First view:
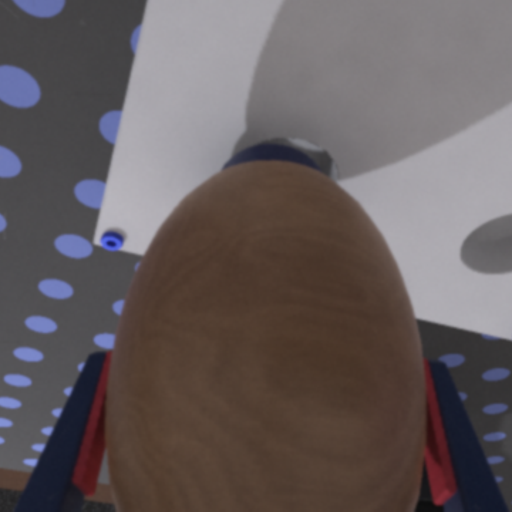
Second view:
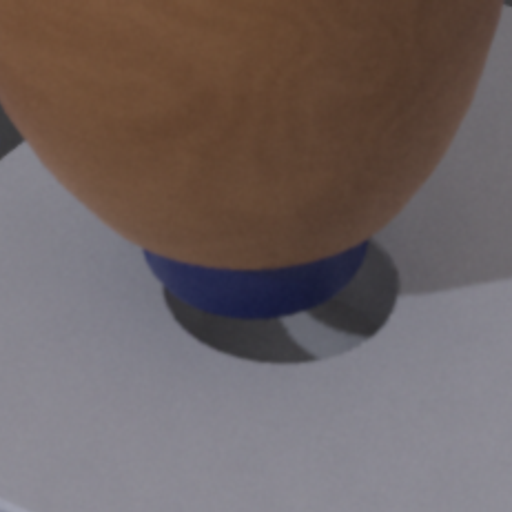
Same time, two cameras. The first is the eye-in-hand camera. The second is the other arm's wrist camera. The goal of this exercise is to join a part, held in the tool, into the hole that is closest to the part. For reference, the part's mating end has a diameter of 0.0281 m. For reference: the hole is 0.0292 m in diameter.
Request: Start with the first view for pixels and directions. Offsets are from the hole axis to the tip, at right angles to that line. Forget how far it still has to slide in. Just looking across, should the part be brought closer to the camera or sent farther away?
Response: farther away
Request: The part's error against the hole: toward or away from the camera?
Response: Toward
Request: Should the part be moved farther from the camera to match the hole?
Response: Yes
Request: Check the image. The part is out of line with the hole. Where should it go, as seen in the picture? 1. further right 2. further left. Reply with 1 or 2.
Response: 1
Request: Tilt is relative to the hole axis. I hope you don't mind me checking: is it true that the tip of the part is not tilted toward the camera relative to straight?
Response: No
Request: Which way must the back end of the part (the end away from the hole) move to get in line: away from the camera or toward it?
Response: Toward it
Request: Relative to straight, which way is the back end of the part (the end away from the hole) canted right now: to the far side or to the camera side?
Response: Far side
